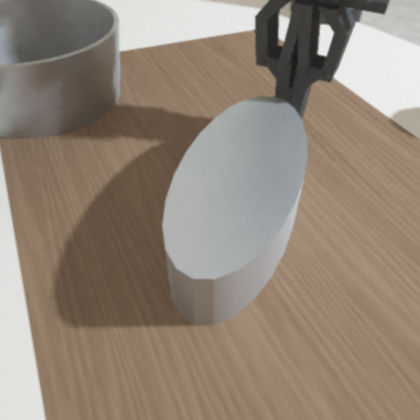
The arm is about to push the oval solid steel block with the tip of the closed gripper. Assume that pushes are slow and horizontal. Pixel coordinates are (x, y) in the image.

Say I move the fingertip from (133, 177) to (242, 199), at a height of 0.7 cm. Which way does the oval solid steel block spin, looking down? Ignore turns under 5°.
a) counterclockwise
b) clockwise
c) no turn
b
